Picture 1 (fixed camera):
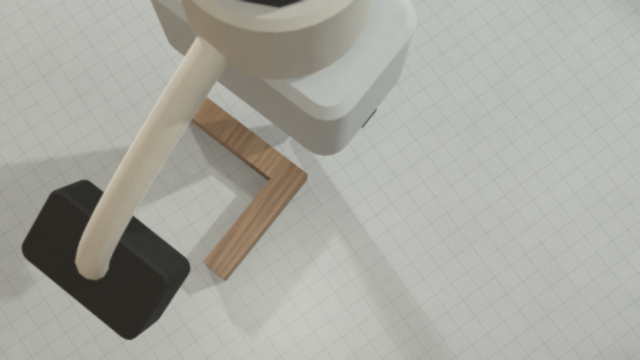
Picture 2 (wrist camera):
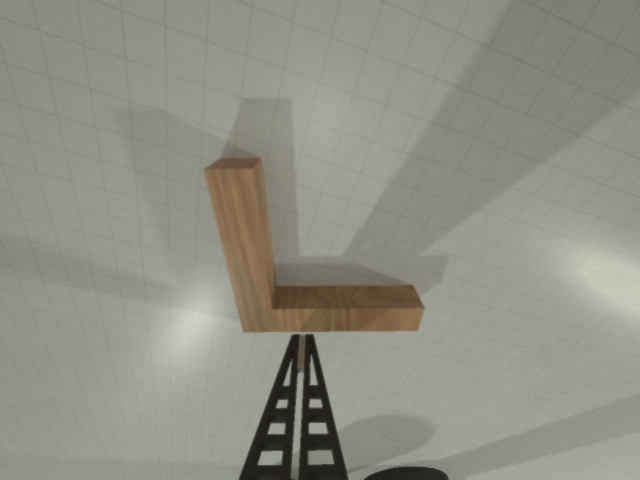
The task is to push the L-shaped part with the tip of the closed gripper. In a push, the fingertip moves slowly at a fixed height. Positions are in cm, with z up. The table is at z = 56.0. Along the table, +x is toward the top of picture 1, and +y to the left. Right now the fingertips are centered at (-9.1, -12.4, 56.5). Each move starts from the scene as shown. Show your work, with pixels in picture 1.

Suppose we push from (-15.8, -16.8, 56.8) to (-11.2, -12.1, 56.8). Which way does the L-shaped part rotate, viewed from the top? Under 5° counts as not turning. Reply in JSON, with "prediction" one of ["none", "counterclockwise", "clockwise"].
Center of mass: (246, 180)
Path: (367, 243) to (284, 162)
Looking along the push, its line passes 2.3 cm right of the center of mass.
Pushing on the right turns it counterclockwise.
Answer: {"prediction": "counterclockwise"}

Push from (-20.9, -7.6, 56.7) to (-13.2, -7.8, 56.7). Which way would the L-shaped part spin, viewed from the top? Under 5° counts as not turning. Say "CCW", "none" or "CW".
Center of mass: (246, 180)
Path: (198, 336) to (206, 197)
Looking along the push, its line passes 2.2 cm left of the center of mass.
Pushing on the left turns it clockwise.
Answer: CW

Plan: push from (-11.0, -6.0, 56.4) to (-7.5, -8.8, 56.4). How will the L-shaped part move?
Center of mass: (246, 180)
Path: (176, 160) to (226, 100)
Looking along the push, its line passes 3.9 cm left of the center of mass.
Pushing on the left turns it clockwise.
Answer: It slides, and turns clockwise by about 25° (seen from above).

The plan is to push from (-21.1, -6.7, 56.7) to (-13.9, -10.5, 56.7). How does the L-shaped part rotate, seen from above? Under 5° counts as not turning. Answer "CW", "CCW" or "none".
Center of mass: (246, 180)
Path: (181, 340) to (254, 209)
Looking along the push, its line passes 1.2 cm right of the center of mass.
Pushing on the right turns it counterclockwise.
Answer: CCW

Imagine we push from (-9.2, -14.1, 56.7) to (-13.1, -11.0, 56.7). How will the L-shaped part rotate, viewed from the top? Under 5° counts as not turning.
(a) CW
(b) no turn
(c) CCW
Center of mass: (246, 180)
Path: (319, 127) to (264, 195)
Looking along the push, its line passes 1.3 cm left of the center of mass.
Pushing on the left turns it clockwise.
Answer: a
